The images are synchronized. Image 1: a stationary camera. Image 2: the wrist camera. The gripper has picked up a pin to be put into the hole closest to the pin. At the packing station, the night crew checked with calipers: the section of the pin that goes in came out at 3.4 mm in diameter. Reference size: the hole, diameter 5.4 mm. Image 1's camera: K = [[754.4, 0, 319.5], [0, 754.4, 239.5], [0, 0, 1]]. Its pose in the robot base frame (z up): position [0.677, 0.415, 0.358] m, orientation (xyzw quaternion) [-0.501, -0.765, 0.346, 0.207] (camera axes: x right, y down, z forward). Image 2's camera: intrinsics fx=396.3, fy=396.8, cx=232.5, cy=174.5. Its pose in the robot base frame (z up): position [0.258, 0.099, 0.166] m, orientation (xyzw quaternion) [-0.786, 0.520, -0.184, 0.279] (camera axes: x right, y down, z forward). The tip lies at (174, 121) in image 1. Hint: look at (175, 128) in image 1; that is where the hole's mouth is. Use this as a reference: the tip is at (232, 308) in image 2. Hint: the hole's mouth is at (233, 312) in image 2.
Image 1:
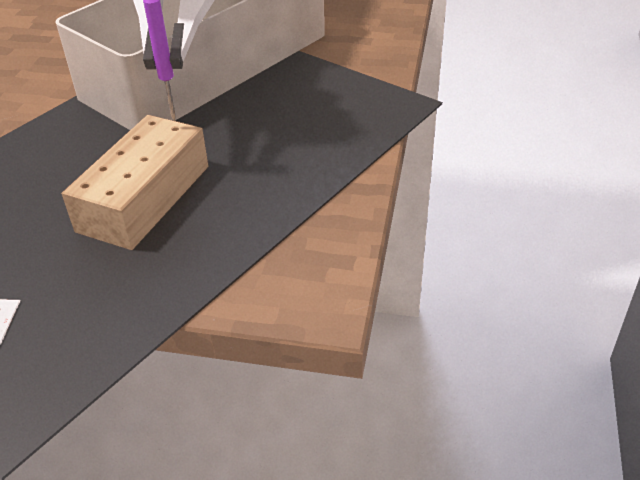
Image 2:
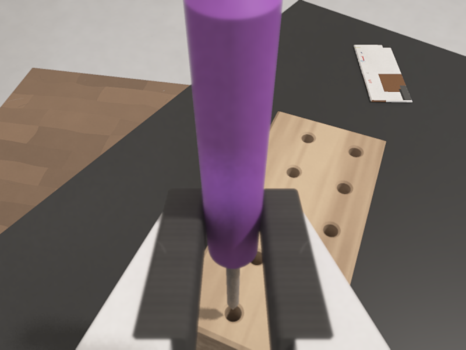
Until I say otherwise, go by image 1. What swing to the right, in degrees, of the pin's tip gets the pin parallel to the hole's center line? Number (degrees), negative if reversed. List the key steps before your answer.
Tip at (174, 121)
50 mm back along its center line: (162, 60)
If it were straight, that would be at (162, 60)
The difference has a component of 0.0 px to the left
At about 1.47 px/mm, that's 0.0 / 1.47 = 0.0 mm
Its tail end leans asin(0.0 / 50) = 0° that way
So: 0

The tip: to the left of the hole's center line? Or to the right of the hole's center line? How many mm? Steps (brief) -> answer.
Tip at (174, 121), hole at (175, 128)
Gap along the axis ≈ 5.6 mm
Pushed straight in, it lands at (175, 127)
Its miss has a component of 0.4 px to the right
Scale that way ≈ 1.37 px/mm
Offset = 0.4 / 1.37 = 0.3 mm
So: 0.3 mm right
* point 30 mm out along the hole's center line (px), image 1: (168, 93)
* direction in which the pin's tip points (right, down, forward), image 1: [0.03, 0.74, 0.67]
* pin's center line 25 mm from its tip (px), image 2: (232, 271)
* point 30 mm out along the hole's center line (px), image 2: (233, 268)
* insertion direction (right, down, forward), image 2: [0.00, 0.63, 0.78]
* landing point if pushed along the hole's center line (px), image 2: (232, 315)

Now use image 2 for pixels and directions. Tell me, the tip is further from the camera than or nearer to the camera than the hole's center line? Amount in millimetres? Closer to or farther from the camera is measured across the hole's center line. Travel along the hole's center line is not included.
0.9 mm nearer
